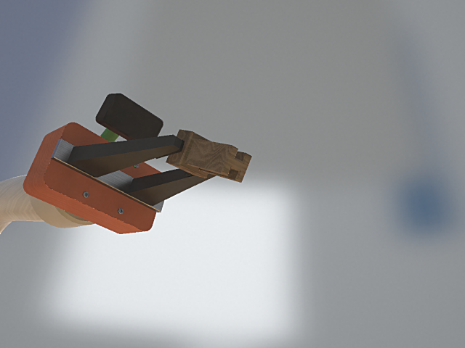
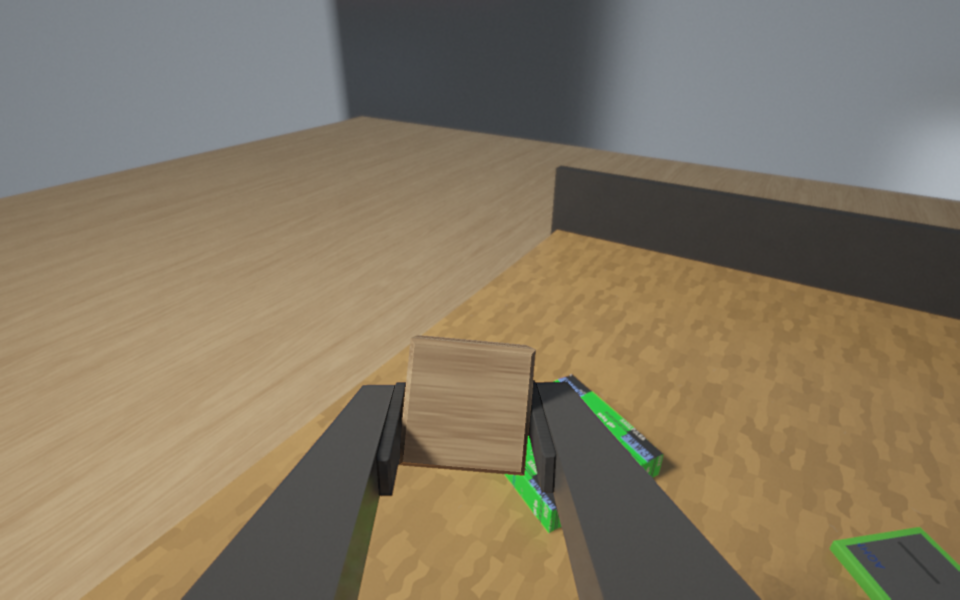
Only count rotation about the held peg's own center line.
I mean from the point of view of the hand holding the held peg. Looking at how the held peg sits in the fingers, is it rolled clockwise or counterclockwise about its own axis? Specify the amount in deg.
clockwise, 6°

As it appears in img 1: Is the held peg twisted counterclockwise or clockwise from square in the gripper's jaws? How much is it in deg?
counterclockwise, 6°

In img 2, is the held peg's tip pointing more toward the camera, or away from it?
away
